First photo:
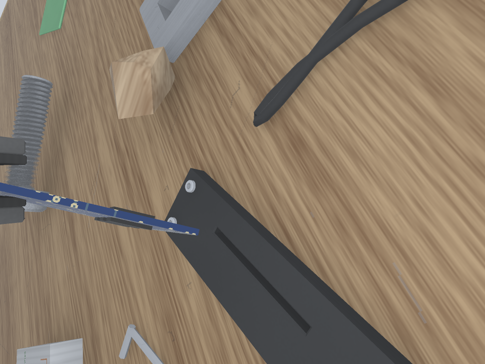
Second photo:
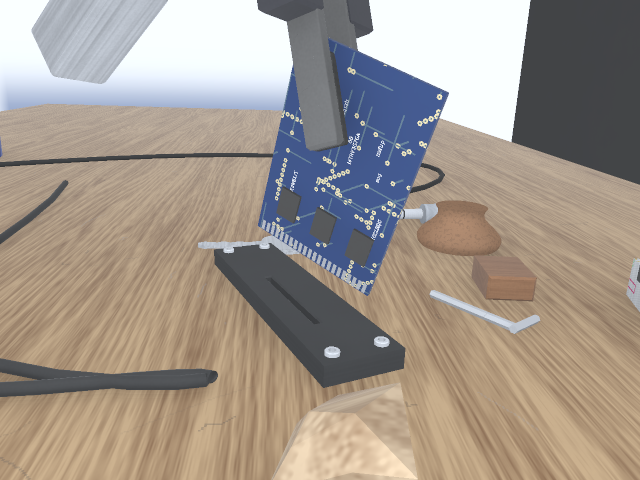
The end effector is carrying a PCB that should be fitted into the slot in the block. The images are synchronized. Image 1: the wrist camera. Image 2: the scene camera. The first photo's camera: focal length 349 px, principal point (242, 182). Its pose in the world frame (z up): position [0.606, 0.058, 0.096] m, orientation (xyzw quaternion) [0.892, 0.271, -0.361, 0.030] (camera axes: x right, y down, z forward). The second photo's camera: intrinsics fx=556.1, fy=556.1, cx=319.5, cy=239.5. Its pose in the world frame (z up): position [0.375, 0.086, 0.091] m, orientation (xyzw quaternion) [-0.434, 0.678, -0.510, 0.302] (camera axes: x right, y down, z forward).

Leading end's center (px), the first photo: (171, 229)
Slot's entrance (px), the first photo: (254, 273)
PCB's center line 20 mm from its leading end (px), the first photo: (104, 214)
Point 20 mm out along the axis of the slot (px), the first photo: (209, 277)
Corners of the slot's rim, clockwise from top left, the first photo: (216, 227), (309, 327), (305, 333), (213, 232)
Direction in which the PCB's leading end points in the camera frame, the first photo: [0.85, 0.27, 0.44]
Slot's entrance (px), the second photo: (290, 297)
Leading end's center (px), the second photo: (311, 258)
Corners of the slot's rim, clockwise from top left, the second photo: (265, 276), (271, 276), (321, 322), (314, 323)
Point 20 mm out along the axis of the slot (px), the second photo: (291, 247)
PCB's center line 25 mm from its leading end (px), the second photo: (329, 196)
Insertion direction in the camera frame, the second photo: [-0.03, 0.95, 0.30]
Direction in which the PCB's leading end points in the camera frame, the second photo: [-0.24, 0.79, 0.57]
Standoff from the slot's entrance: 22.2 mm
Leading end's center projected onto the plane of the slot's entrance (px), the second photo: (309, 319)
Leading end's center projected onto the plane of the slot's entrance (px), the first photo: (222, 232)
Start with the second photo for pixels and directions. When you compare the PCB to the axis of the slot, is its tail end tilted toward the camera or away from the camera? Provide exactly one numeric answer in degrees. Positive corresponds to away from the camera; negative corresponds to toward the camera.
-18.6
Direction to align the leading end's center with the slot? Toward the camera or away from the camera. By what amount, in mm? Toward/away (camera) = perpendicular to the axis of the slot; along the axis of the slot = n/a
18.9 mm away
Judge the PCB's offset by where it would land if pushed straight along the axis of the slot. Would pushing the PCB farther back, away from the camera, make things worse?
No
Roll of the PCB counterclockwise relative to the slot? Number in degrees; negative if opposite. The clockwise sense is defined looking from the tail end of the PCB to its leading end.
31.5
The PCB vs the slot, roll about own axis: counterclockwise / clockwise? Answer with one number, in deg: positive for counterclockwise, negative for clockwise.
31.5
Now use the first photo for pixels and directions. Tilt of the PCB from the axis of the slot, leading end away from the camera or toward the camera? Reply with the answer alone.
Toward
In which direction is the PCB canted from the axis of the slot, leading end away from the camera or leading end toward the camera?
Toward
